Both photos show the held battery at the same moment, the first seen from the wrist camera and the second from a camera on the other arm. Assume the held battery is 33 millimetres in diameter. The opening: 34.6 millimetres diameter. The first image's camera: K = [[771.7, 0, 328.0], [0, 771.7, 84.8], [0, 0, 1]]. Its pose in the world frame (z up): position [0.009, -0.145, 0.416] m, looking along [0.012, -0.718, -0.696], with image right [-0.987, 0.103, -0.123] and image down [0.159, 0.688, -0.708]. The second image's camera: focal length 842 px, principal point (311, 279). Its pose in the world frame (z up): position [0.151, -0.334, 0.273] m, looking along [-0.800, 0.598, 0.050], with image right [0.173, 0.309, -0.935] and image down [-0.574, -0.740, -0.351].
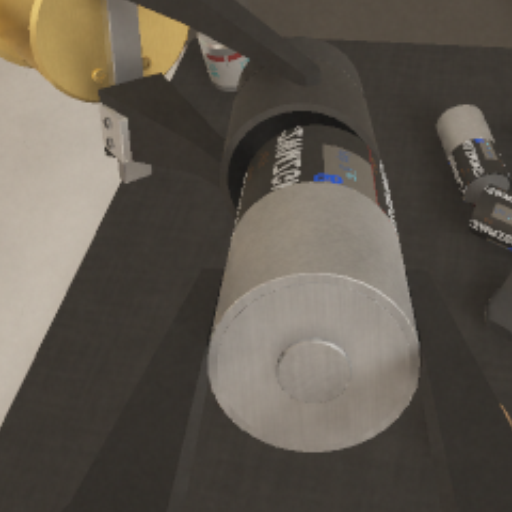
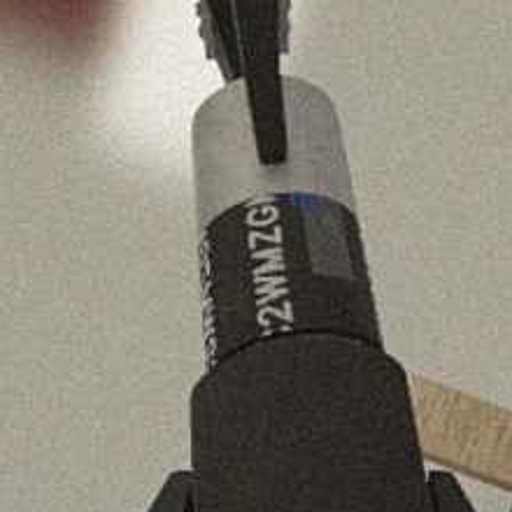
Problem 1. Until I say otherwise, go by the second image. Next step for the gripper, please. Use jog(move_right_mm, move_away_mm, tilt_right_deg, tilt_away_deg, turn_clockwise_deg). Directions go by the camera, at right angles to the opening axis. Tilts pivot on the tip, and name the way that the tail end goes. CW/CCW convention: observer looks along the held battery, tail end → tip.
jog(-0.1, -3.3, 1, 2, 0)

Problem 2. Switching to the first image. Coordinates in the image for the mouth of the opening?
(301, 179)

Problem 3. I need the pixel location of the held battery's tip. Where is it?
(315, 191)

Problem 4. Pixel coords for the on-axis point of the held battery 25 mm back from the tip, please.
(315, 247)

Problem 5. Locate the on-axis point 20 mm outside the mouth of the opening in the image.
(302, 221)

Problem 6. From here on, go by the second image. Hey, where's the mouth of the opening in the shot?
(299, 395)

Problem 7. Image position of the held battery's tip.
(298, 375)

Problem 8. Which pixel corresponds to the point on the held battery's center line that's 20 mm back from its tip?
(285, 283)

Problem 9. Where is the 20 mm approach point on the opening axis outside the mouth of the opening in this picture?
(288, 300)

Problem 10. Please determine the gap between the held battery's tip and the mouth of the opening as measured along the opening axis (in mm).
5.8 mm

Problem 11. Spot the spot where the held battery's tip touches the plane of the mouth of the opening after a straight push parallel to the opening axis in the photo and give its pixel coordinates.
(301, 403)

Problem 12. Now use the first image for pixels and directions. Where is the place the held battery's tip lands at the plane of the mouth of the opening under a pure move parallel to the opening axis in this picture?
(315, 180)

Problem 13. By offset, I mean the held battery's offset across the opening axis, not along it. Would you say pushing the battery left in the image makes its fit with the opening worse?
No

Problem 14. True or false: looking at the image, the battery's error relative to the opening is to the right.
True
